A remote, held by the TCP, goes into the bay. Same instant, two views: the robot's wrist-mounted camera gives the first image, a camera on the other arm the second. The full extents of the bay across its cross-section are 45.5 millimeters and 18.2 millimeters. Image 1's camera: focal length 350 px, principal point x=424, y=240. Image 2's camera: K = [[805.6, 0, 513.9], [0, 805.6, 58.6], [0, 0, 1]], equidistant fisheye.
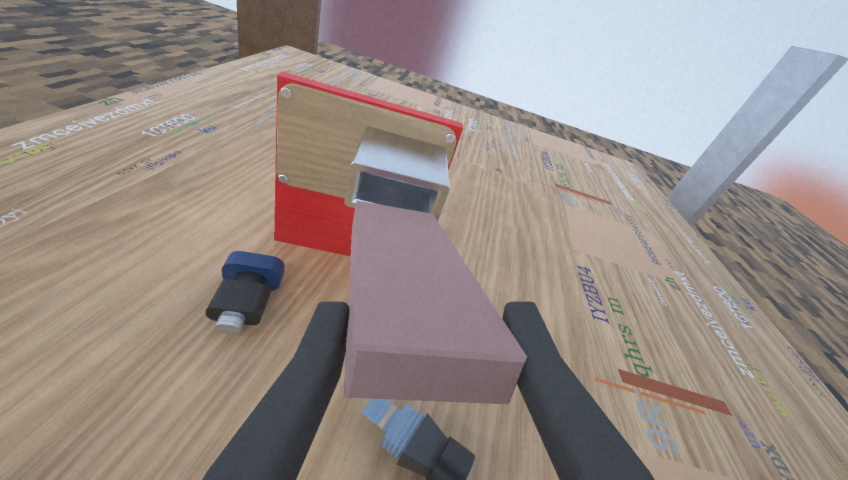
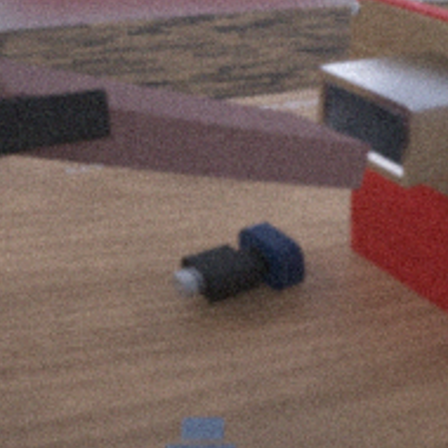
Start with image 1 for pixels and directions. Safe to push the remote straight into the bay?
No. Tilt the remote's back end 8° left and 18° farther from the camera, pivoting on its leading end. Shift the remote 6.5 mm closer to the camera. Then slide it straight in.
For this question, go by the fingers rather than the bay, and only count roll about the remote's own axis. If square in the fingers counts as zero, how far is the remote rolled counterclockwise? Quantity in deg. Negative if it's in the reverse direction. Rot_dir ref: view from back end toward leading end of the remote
-13
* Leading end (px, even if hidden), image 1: x=392, y=219
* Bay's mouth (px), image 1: x=396, y=196
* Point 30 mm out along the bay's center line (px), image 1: x=392, y=227
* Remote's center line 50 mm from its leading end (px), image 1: x=403, y=255
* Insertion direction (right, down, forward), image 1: [0.01, -0.62, 0.79]
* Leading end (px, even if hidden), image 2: x=327, y=149
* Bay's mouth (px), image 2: x=360, y=124
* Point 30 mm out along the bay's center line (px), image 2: x=287, y=140
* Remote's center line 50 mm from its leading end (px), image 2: x=209, y=134
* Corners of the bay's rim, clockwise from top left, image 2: x=325, y=84, x=400, y=118, x=398, y=169, x=325, y=130
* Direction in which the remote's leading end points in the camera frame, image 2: [0.56, 0.17, 0.81]
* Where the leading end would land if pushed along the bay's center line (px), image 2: x=360, y=142
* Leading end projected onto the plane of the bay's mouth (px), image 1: x=394, y=205
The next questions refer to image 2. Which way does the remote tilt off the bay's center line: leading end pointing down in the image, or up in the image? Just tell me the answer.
Down
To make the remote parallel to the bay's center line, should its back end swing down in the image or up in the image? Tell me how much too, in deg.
Down, 15°
